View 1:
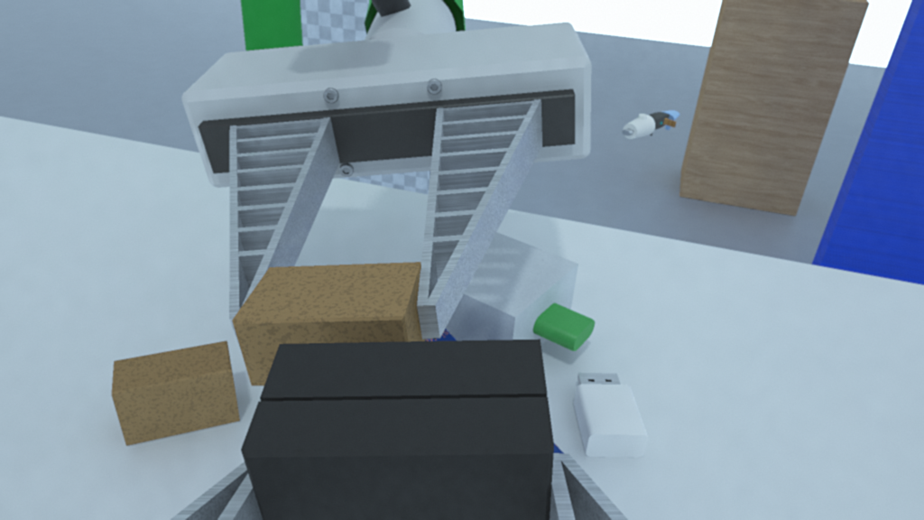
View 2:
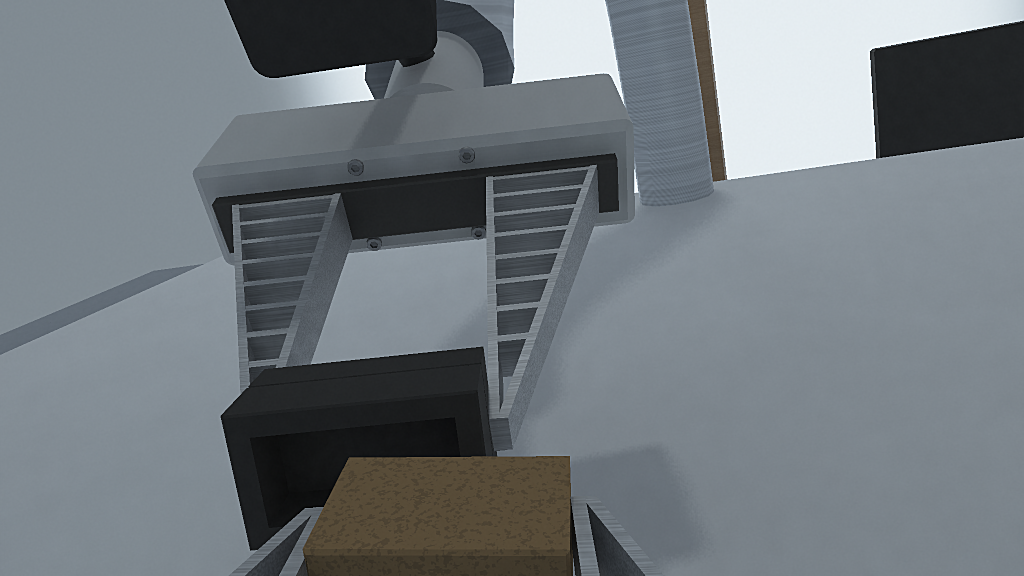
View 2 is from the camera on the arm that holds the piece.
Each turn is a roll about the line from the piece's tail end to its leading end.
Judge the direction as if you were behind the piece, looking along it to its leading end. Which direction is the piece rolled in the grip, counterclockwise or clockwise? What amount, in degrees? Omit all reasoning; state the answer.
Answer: 0°
